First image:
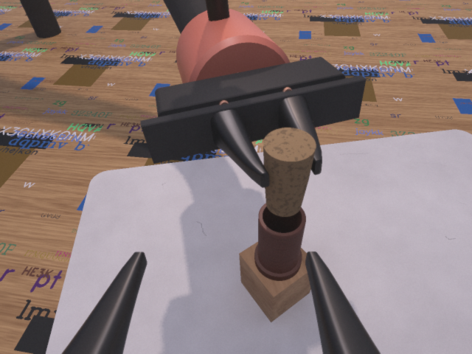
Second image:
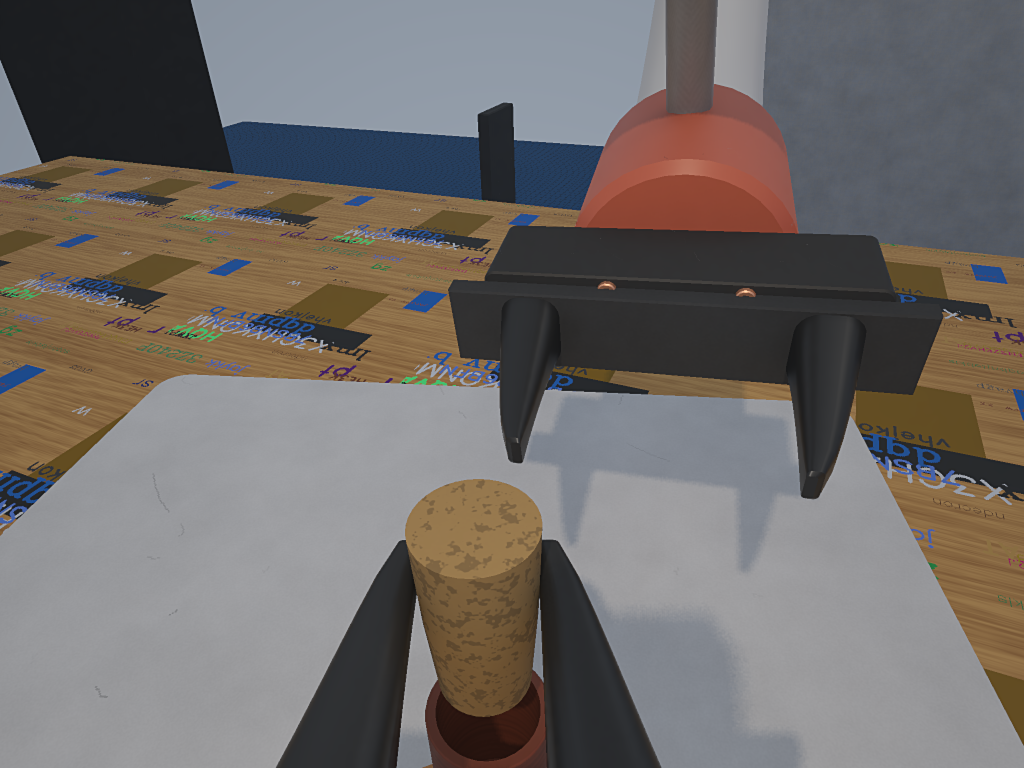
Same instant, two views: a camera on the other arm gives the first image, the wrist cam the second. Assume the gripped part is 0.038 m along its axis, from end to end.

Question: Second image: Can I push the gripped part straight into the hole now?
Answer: Yes. It's lined up and straight, so push it straight in.
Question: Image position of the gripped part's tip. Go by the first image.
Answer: (283, 202)
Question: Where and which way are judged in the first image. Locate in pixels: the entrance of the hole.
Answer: (282, 216)
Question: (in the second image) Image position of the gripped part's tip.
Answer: (485, 671)
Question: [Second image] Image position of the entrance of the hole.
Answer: (488, 707)
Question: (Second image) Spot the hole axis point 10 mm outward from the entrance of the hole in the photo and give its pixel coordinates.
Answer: (485, 676)
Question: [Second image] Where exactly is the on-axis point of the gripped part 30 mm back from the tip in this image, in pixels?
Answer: (476, 558)
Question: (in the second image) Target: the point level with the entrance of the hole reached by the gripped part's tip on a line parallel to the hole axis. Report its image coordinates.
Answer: (488, 707)
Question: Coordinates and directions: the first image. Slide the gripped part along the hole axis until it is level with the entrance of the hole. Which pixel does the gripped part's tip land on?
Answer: (282, 216)
